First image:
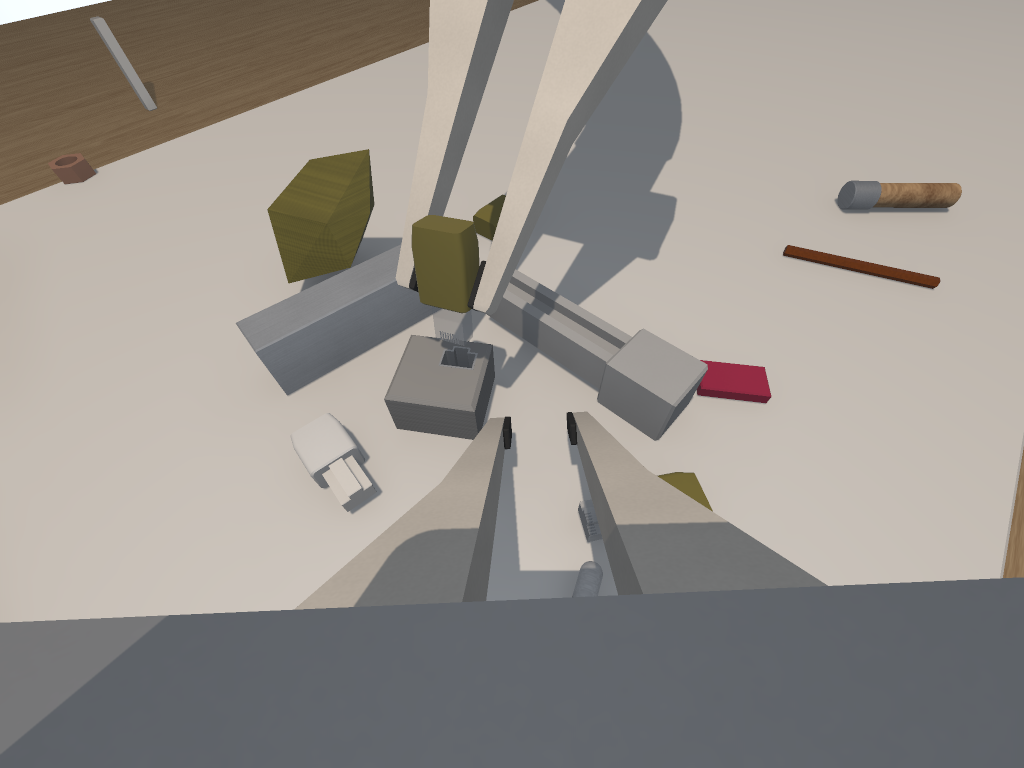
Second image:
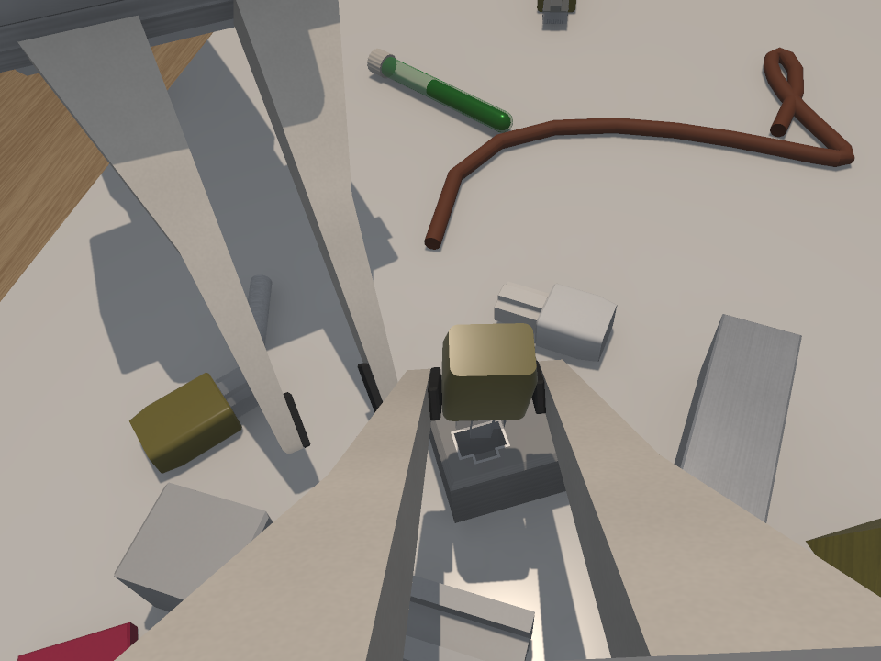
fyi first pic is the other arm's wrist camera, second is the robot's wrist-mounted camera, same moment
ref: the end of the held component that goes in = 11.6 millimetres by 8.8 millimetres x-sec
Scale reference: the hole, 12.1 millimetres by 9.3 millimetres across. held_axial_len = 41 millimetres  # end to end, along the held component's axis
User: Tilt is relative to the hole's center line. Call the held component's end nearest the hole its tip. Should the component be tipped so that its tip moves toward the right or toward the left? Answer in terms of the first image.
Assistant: Its tip should move toward the right.
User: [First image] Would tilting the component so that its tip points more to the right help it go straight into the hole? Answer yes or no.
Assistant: yes
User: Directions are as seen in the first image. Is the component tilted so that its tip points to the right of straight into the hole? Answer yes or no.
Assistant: no
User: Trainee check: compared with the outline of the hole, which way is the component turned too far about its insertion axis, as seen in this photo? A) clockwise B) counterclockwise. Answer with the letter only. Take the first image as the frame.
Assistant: A
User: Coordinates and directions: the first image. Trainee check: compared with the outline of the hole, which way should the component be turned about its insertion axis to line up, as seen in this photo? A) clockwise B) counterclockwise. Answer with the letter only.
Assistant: B
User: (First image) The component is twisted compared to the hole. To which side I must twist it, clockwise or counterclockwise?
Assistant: Counterclockwise
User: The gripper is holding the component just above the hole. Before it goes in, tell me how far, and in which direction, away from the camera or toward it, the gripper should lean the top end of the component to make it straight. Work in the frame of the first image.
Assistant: 12.5 degrees, toward the camera
